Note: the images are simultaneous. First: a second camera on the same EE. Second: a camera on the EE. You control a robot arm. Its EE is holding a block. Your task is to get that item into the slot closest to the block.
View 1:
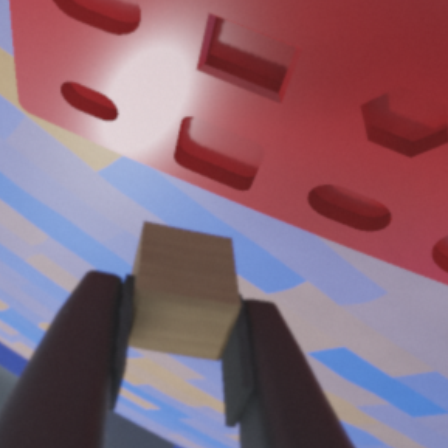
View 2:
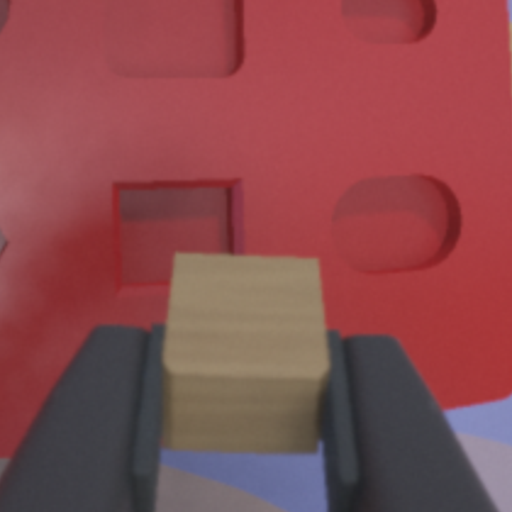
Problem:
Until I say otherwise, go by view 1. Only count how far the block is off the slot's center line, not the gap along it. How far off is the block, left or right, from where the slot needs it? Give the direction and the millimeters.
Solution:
5 mm right
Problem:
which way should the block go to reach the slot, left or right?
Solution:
left
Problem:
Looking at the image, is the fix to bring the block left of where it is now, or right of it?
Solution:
The fix is to bring it left.
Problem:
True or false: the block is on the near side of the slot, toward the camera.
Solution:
True
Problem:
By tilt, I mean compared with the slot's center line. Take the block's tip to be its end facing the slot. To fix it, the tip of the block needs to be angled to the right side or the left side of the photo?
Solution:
It needs to be angled to the right side.
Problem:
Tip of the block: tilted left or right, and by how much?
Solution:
Left by 13°
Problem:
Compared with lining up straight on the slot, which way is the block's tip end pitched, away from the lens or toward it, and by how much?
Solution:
Away from the lens, 31°
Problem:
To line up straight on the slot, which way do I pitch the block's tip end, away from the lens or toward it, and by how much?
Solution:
Toward the lens, 31°
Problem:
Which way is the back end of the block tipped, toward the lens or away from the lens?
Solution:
Toward the lens
